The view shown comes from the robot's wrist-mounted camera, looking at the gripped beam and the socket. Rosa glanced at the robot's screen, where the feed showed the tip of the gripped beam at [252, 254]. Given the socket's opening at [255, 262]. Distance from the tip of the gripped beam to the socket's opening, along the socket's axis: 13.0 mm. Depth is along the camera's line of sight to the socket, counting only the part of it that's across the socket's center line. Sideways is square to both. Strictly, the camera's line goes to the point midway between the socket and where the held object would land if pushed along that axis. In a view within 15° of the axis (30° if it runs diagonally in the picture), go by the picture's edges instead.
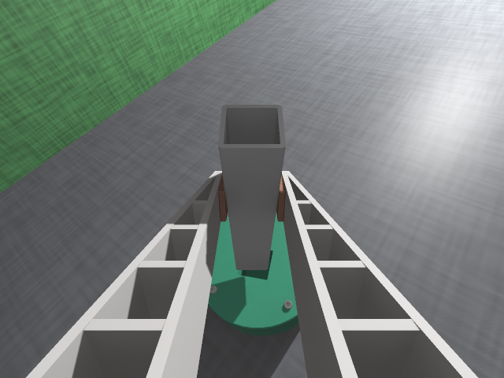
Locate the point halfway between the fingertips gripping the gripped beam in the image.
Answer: [252, 184]

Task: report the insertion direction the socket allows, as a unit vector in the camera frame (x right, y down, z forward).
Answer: [0.17, 0.61, 0.77]

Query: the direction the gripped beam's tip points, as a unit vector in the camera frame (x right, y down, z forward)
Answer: [0.00, 0.58, 0.81]

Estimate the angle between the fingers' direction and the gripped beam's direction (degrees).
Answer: 63

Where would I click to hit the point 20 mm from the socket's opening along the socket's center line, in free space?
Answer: [250, 249]

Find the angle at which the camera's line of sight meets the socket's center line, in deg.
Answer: 25

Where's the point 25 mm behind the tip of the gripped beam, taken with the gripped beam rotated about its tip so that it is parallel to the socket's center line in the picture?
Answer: [244, 236]

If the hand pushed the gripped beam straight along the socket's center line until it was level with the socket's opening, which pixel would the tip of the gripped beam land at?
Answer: [255, 262]

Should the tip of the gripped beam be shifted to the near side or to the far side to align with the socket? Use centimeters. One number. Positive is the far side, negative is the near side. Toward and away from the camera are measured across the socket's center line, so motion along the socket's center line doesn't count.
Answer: 0.00

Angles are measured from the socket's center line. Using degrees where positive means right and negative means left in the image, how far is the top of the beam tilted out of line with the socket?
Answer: 8°

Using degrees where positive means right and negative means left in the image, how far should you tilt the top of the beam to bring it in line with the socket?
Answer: -8°

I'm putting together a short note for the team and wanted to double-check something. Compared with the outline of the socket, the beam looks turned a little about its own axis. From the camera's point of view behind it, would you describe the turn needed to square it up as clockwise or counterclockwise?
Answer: Clockwise

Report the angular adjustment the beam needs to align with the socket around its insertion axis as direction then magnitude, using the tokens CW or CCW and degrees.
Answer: CW 13

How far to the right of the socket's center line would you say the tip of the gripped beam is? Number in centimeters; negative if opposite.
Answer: -0.02

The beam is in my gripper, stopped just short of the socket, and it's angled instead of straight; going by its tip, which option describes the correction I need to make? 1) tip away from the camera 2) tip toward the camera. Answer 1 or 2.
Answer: 2

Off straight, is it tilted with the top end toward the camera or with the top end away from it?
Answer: Top toward
